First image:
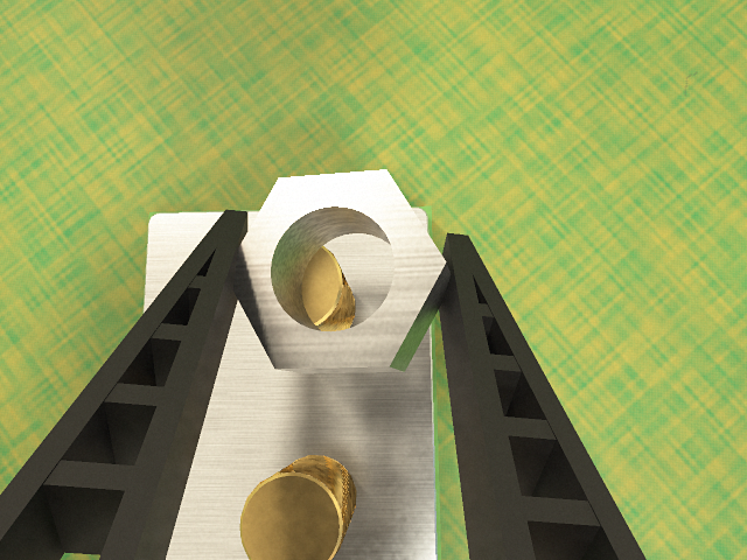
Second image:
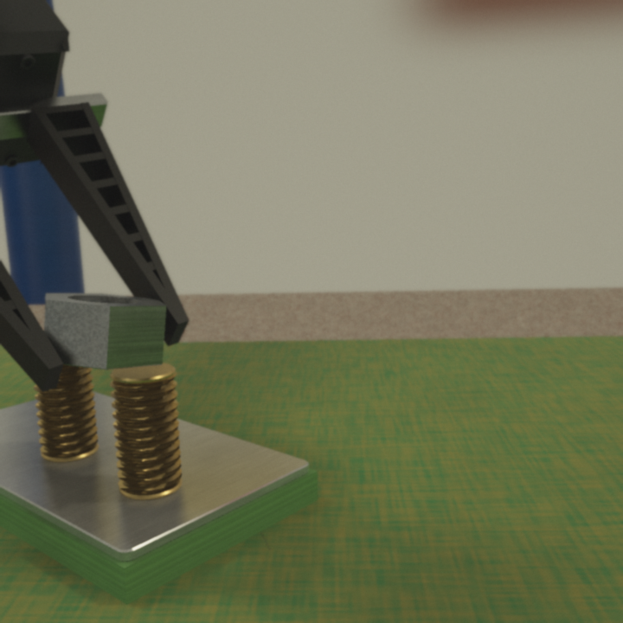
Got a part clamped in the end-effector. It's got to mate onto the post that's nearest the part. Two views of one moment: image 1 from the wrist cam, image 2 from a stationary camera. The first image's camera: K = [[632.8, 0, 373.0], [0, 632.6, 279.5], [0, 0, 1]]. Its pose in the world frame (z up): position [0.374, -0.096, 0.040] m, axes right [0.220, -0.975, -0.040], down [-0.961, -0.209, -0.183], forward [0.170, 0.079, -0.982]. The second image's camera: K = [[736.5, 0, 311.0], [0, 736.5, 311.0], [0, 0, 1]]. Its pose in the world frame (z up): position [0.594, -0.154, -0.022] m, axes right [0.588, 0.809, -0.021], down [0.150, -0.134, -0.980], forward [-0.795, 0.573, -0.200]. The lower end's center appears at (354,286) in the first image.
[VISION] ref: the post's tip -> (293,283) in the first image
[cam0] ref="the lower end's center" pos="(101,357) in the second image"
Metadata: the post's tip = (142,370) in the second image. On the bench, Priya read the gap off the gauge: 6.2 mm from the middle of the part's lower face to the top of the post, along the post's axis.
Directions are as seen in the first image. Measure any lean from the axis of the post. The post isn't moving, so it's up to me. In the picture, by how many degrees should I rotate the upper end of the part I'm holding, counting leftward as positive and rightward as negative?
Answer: -9°

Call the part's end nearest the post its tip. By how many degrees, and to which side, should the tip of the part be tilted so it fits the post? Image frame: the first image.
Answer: 9° to the left

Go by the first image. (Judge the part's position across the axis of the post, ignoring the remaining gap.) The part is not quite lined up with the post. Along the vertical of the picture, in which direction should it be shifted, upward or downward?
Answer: Upward

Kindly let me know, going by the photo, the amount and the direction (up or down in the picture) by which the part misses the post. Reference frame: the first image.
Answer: Down, 1.9 mm

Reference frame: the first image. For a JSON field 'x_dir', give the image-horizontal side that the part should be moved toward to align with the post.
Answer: left

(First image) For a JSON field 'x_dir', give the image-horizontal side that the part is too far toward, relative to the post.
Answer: right

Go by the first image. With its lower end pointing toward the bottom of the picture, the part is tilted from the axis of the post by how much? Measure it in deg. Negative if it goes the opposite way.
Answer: 0
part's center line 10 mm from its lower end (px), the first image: (341,276)
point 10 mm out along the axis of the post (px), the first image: (284,273)
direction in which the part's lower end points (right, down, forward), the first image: [0.19, 0.19, 0.96]
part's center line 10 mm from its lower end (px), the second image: (103,323)
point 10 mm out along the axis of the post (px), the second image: (140,337)
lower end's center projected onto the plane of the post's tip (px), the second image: (103,378)
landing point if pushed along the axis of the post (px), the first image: (356,292)

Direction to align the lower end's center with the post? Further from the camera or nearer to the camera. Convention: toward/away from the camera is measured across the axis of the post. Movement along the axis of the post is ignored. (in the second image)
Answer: further

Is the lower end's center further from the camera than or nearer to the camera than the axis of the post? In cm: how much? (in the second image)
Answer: nearer, 0.54 cm

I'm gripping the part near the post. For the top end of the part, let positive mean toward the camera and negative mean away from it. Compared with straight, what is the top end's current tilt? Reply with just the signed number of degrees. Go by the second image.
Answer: -4
